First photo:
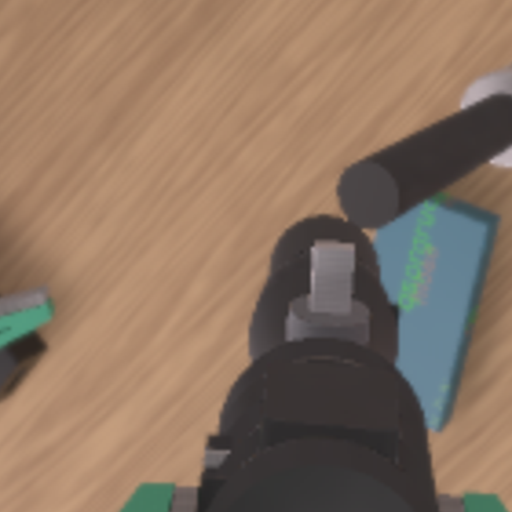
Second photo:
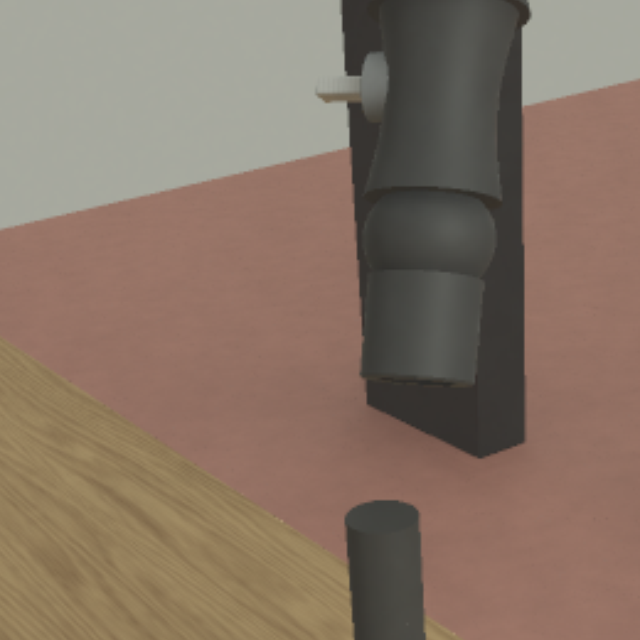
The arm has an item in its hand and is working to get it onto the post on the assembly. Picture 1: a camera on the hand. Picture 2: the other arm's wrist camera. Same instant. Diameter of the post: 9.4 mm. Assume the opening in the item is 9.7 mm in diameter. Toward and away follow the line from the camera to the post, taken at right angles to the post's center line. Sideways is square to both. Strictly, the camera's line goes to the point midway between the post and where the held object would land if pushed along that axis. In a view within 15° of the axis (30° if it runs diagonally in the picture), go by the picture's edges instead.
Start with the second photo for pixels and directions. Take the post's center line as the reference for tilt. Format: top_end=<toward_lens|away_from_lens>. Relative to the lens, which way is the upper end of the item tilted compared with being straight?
top_end=away_from_lens

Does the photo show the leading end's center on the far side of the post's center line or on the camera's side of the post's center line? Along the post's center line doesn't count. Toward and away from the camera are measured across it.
far side

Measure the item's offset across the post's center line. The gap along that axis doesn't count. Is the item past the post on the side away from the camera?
Yes

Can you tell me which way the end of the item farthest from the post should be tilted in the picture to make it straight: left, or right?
Left
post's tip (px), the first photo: x=367, y=195
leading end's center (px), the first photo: x=324, y=268
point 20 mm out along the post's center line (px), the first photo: x=301, y=232
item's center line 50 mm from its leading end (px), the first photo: x=322, y=473
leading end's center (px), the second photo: x=416, y=381
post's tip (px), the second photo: x=381, y=516
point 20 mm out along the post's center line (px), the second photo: x=372, y=368
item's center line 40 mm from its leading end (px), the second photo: x=445, y=46
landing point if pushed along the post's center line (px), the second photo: x=422, y=510
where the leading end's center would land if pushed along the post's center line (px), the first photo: x=380, y=232
